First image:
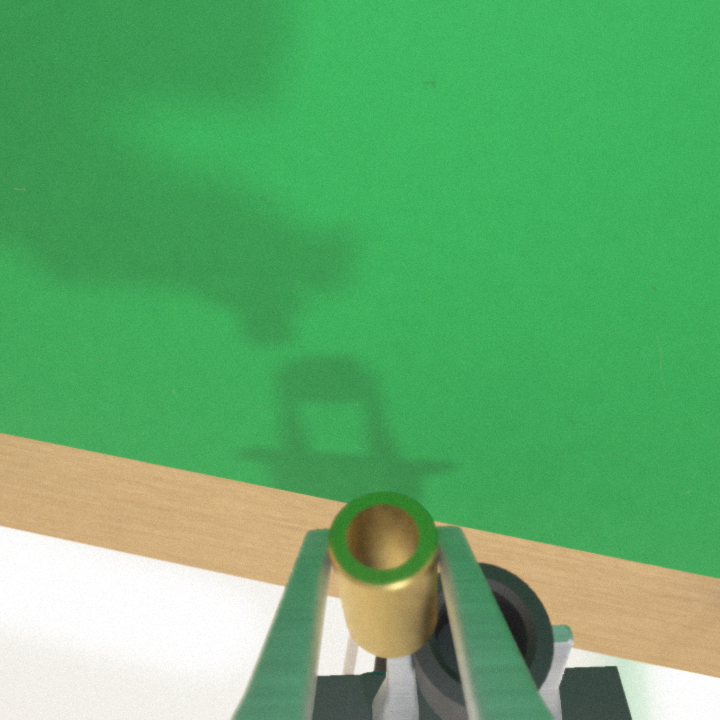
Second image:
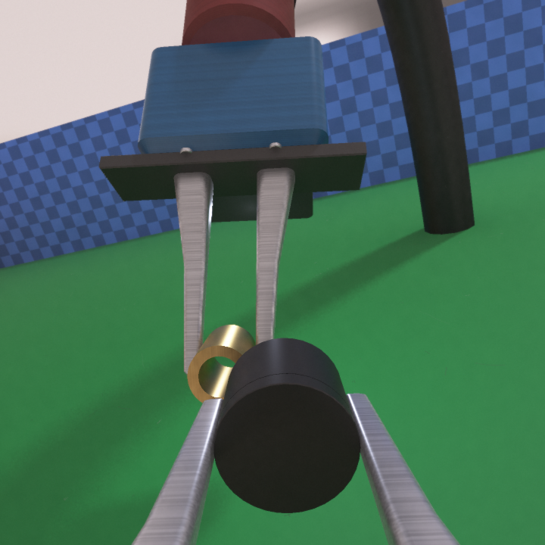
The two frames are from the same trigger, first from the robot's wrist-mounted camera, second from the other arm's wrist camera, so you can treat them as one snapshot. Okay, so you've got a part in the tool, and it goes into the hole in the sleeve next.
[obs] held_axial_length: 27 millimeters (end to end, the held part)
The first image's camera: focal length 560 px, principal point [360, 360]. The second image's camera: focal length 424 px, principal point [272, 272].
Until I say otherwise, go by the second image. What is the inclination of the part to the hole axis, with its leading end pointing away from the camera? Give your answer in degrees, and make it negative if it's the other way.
-6
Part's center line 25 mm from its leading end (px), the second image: [230, 351]
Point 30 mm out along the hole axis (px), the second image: [282, 347]
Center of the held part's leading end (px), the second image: [219, 377]
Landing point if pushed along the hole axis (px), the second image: [213, 398]
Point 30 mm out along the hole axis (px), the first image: [491, 574]
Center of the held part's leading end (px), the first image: [390, 609]
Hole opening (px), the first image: [481, 630]
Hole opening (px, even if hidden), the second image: [284, 392]
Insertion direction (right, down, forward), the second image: [-0.01, 0.21, -0.98]

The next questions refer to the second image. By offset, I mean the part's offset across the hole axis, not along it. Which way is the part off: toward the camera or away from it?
Away from the camera, 4 mm.
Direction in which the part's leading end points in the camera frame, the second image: [-0.02, 0.10, -0.99]
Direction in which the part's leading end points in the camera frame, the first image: [0.09, 0.75, 0.65]
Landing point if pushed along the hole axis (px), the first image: [393, 629]

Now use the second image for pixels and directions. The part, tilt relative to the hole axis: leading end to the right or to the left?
Left
